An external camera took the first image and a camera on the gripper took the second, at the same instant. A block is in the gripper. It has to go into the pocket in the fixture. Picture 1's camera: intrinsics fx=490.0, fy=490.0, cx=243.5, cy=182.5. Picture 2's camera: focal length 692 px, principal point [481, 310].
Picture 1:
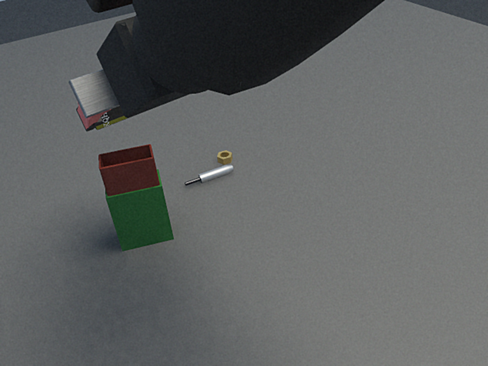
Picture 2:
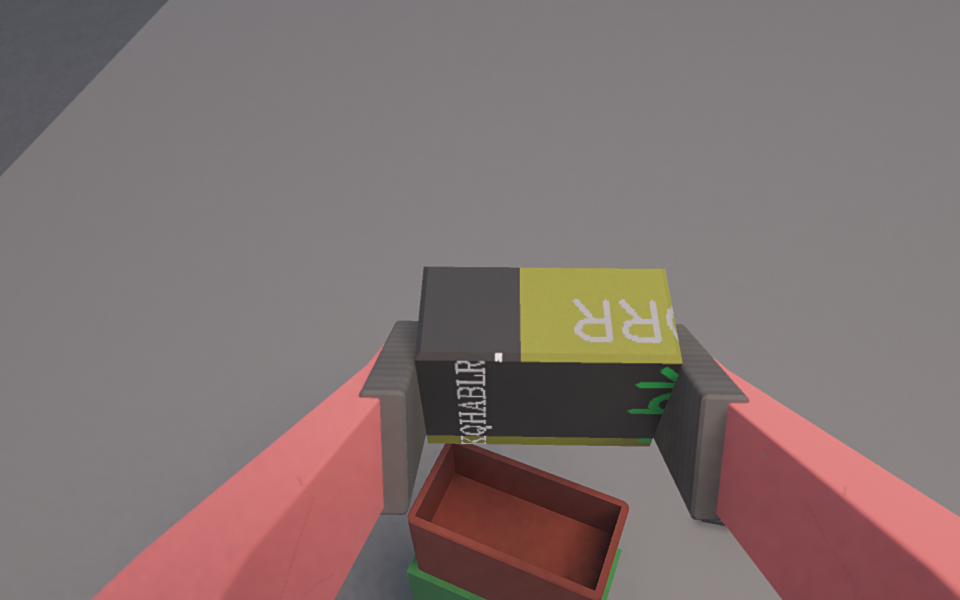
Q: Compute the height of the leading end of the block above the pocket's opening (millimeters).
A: 35 mm
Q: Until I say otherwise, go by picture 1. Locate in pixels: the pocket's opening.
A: [125, 155]
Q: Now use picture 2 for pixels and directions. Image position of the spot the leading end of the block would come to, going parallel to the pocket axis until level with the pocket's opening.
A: [529, 483]
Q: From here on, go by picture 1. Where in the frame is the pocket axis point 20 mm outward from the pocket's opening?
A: [120, 136]
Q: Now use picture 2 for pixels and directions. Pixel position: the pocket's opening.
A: [518, 511]
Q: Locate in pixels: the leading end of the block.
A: [536, 402]
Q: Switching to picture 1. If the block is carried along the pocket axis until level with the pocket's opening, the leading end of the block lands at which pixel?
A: [124, 151]
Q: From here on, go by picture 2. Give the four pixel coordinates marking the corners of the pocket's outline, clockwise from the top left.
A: [452, 442], [621, 506], [595, 590], [414, 515]
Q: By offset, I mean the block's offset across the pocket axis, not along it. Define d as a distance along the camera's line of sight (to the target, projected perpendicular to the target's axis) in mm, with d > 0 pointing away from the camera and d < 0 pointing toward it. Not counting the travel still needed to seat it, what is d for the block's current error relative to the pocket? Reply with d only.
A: 7
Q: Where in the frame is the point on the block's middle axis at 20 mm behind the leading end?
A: [542, 345]
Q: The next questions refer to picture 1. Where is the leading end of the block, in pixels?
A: [115, 116]
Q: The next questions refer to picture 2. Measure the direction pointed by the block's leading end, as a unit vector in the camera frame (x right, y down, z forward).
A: [0.01, 0.61, 0.79]
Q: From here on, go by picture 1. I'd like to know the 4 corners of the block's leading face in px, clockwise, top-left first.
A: [89, 121], [132, 104], [141, 112], [97, 130]
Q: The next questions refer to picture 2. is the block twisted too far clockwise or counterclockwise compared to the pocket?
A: counterclockwise
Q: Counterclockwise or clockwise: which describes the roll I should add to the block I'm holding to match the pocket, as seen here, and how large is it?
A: Clockwise, 22°.
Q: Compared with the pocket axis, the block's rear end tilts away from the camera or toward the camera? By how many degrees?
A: Toward, 3°
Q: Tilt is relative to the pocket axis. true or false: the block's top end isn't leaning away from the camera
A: true
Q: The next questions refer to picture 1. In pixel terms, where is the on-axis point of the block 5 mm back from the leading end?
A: [114, 111]
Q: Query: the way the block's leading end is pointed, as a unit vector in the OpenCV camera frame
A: [0.04, 0.77, 0.64]
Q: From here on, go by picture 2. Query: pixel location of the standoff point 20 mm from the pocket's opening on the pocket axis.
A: [521, 469]
